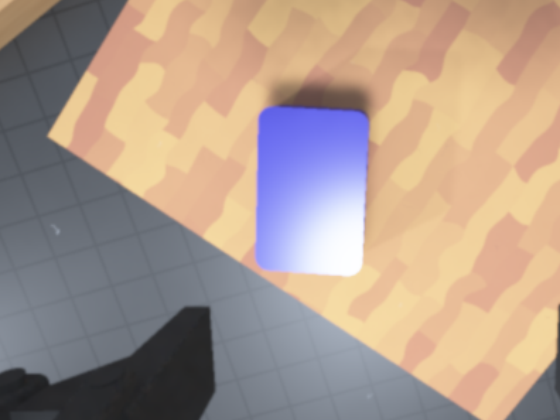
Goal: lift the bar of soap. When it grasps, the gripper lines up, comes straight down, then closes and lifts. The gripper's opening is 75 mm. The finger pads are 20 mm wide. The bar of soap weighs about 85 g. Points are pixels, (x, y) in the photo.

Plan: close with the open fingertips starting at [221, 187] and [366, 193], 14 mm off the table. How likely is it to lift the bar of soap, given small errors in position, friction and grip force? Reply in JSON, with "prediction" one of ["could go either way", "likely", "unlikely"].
{"prediction": "could go either way"}
